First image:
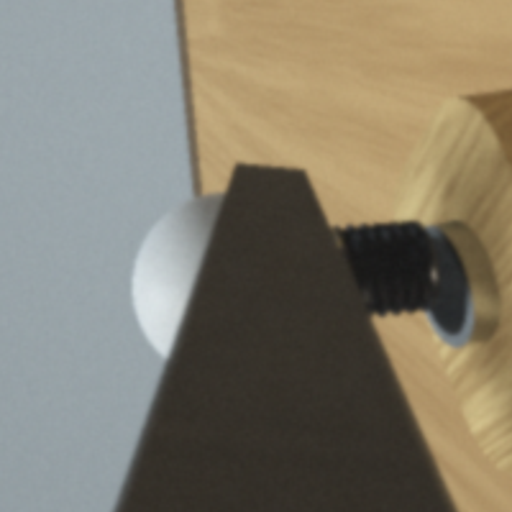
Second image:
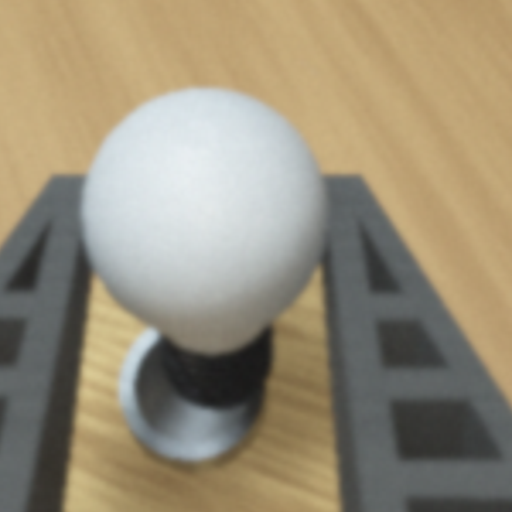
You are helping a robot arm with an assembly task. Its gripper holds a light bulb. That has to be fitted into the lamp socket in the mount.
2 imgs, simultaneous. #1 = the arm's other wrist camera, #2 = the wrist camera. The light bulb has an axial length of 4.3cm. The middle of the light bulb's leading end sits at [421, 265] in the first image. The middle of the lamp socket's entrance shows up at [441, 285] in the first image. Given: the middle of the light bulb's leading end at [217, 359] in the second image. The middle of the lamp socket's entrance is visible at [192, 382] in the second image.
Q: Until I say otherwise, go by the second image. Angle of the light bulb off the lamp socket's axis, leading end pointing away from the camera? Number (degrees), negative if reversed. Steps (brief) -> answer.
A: Leading end at [217, 359]
30 mm back along its center line: [205, 211]
If it were straight, that would be at [193, 236]
The difference has a component of 21.7 px farther from the camera
At about 8.57 px/mm, that's 21.7 / 8.57 = 2.5 mm
Its back end leans asin(2.5 / 30) = 5° that way, so its leading end points closer to the camera
Final answer: -5
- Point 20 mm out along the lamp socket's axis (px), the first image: [317, 311]
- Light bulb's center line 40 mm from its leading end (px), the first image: [153, 290]
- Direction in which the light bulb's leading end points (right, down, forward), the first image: [0.98, -0.04, 0.21]
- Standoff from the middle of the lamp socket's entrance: 3.0 mm
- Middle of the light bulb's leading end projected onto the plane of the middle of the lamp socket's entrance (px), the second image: [219, 369]
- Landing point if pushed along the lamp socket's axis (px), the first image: [439, 261]
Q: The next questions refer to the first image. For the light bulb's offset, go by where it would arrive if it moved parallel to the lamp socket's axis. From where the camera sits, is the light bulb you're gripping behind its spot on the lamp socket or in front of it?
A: In front
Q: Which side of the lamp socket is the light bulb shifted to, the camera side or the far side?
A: The camera side, 1.4 mm.
